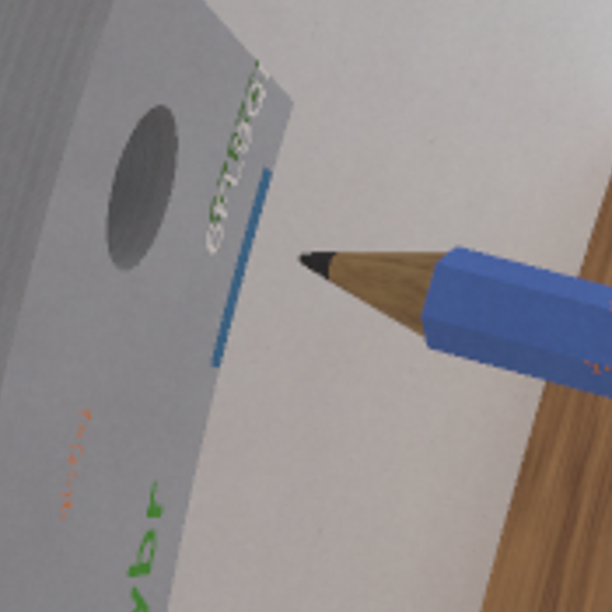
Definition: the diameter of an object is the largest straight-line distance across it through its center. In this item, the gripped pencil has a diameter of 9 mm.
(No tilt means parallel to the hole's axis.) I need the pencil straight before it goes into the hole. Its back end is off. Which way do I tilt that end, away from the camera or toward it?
Away from the camera.
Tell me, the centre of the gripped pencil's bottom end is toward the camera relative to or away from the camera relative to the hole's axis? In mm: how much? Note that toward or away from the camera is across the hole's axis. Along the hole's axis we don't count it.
4.8 mm toward
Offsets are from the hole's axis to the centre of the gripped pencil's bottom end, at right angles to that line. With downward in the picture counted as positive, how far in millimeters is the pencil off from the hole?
+2.4 mm
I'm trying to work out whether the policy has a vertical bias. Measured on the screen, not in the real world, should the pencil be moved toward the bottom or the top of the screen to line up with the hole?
Top
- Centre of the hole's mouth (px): (143, 188)
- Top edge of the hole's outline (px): (165, 106)
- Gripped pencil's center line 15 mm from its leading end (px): (455, 300)
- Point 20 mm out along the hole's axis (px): (338, 239)
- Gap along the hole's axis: 18.2 mm
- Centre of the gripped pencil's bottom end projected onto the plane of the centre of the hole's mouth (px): (118, 209)
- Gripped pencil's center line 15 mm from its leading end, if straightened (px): (461, 299)
